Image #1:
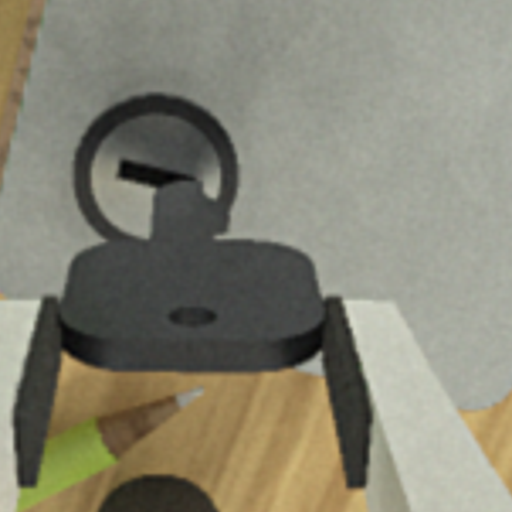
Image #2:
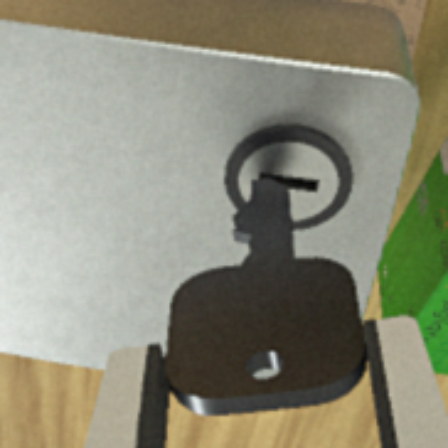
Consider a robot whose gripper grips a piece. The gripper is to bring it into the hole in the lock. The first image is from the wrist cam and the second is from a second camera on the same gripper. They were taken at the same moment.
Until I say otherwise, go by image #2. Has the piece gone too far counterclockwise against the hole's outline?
Yes
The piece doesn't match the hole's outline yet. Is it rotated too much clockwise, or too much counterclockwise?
It's rotated too much counterclockwise.
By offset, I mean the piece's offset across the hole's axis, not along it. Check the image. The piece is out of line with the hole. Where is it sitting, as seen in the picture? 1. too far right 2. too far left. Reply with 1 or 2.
2
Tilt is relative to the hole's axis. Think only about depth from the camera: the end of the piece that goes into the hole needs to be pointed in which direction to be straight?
Toward the camera
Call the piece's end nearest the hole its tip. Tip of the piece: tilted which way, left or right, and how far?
3.1° to the left
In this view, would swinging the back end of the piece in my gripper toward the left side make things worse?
No
